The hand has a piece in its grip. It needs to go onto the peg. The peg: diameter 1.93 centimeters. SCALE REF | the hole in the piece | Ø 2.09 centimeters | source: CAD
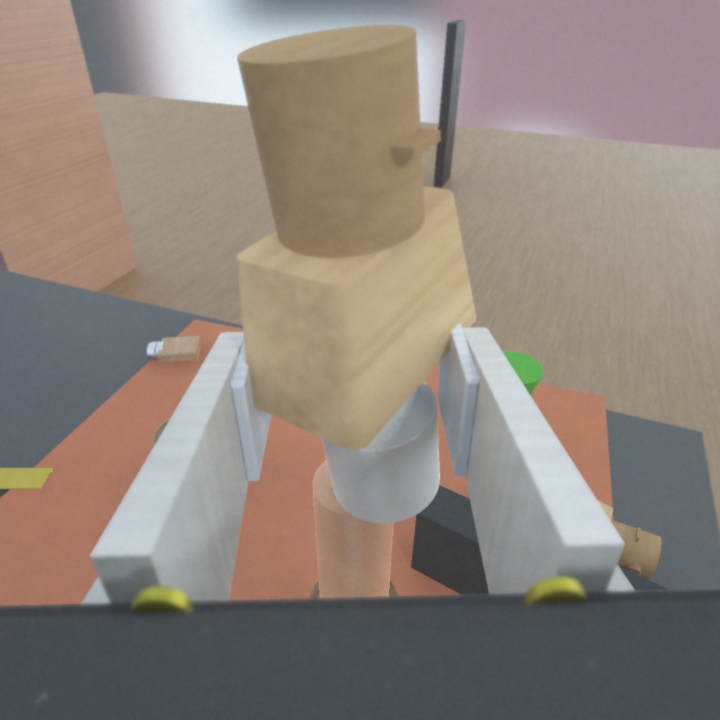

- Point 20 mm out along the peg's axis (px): (354, 409)
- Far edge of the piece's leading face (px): (385, 439)

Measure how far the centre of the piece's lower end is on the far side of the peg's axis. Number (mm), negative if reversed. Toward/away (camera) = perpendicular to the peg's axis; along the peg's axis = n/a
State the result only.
-2
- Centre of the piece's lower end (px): (385, 478)
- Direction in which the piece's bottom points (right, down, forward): [0.12, 0.78, 0.61]
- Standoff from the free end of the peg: 2 mm
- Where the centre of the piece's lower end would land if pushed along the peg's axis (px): (385, 483)
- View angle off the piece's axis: 40°

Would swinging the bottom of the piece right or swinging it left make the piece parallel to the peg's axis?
Left

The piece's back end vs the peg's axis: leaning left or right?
Left

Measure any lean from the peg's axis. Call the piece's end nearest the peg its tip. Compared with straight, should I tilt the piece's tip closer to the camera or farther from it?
Closer to the camera.

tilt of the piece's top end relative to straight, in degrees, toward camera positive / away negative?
+3°
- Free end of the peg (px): (354, 475)
